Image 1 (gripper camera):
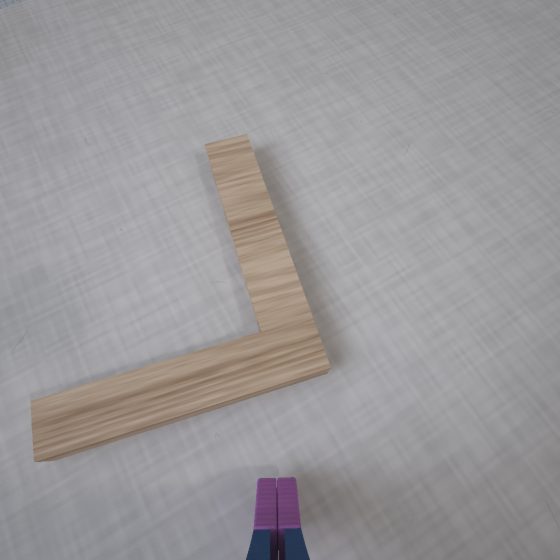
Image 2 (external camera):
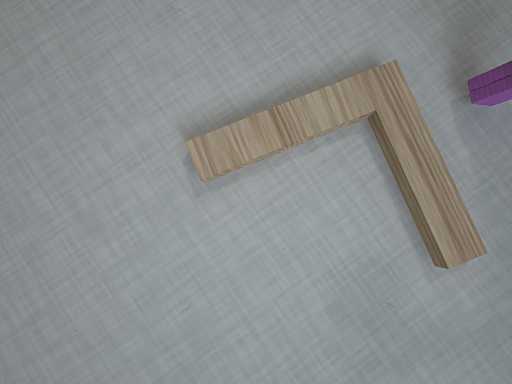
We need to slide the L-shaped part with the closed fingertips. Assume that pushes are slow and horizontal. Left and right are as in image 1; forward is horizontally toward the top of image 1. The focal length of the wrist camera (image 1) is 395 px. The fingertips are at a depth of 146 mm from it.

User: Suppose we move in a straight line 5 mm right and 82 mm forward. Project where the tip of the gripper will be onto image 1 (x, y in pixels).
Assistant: (289, 295)

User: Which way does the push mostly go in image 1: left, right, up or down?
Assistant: up

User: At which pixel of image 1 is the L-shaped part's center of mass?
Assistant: (221, 305)

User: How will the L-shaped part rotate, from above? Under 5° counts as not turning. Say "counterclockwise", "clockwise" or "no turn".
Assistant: counterclockwise
